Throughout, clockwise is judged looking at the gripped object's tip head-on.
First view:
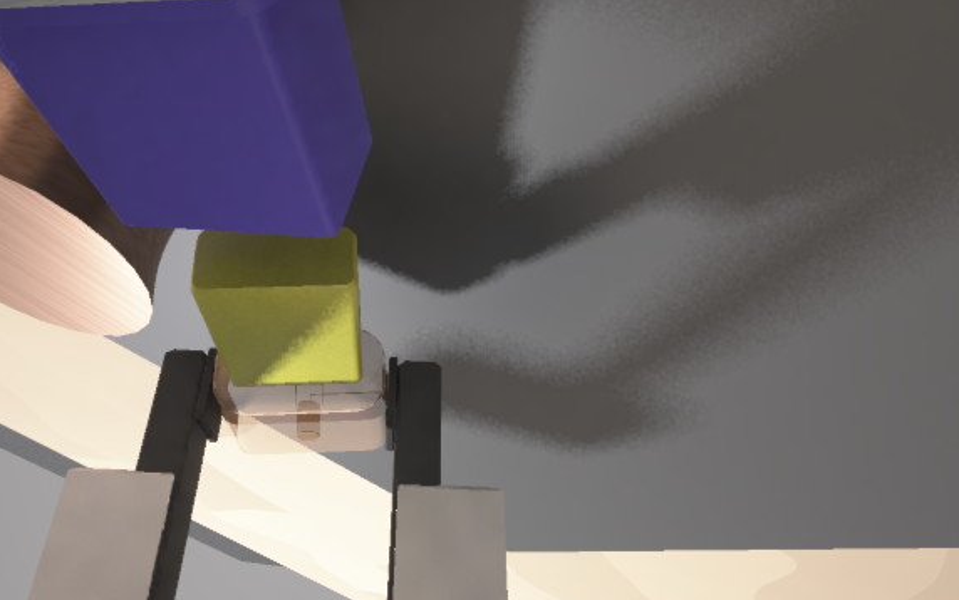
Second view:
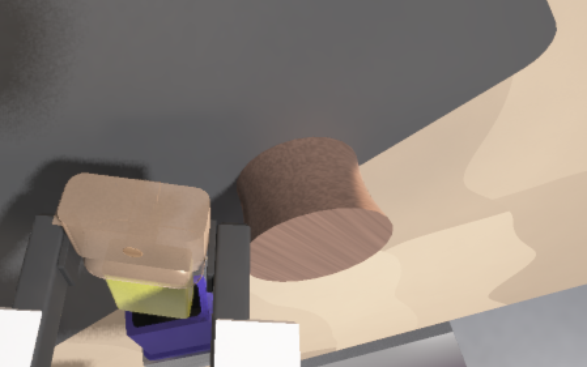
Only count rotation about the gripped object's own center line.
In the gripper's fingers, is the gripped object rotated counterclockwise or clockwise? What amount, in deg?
Counterclockwise, 6 degrees
